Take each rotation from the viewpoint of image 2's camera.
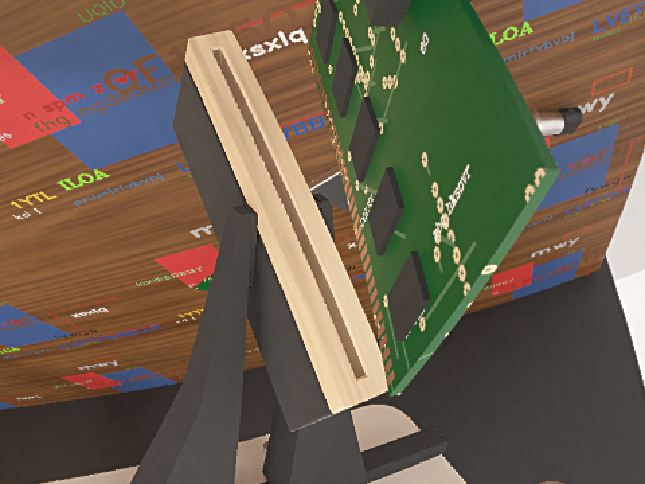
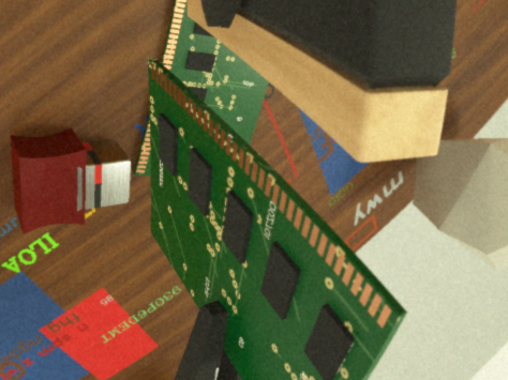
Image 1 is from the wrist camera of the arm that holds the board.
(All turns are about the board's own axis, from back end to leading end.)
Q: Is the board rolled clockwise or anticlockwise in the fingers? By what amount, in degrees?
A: anticlockwise, 1 degree
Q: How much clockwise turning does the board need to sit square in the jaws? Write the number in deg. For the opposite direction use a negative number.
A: 1
